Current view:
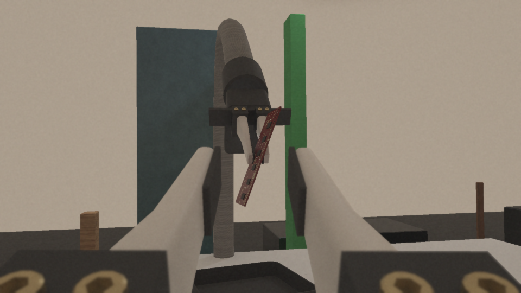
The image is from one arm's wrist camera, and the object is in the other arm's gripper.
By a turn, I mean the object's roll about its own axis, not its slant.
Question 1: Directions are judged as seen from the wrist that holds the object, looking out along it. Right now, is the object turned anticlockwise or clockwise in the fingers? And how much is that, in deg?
Anticlockwise, 22°
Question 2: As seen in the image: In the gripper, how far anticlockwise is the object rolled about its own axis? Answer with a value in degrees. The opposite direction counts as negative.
-22
